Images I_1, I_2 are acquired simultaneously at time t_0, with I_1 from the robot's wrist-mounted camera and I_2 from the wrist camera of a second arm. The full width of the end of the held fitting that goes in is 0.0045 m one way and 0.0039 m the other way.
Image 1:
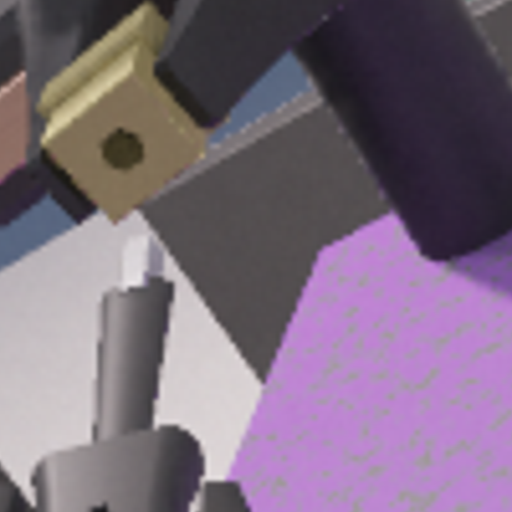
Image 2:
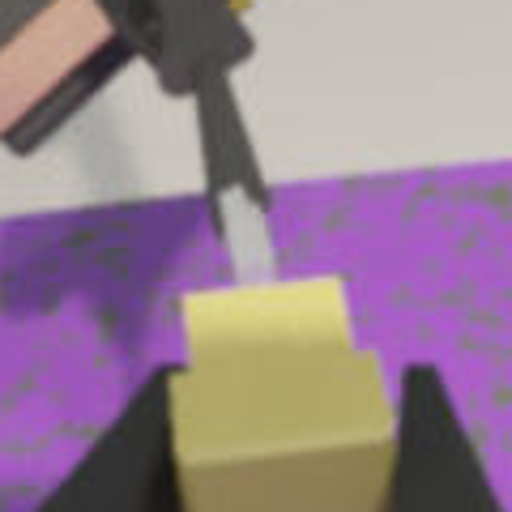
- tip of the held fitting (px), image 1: [143, 253]
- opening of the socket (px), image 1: [122, 150]
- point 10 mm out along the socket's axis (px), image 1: [114, 180]
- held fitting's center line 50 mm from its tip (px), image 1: [118, 466]
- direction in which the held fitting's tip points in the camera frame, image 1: [-0.08, -0.48, 0.87]
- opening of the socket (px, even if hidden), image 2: [266, 343]
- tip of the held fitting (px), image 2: [255, 277]
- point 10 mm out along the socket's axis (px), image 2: [257, 282]
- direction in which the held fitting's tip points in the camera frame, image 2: [0.25, 0.61, -0.75]
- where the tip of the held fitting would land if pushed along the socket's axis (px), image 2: [273, 396]
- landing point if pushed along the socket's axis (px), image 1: [156, 189]
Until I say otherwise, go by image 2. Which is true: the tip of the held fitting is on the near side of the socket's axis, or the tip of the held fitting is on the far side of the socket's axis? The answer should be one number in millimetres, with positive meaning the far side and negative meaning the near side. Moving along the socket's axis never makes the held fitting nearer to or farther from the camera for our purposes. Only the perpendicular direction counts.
5.8
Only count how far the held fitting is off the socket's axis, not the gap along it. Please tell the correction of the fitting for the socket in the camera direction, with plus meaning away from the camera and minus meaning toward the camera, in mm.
-5.8 mm
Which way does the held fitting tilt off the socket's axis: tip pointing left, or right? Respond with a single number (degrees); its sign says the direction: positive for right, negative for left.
3
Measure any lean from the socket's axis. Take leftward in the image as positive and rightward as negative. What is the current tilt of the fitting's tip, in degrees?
-3°
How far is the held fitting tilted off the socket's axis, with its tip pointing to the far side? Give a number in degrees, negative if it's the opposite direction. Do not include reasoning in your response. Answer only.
0
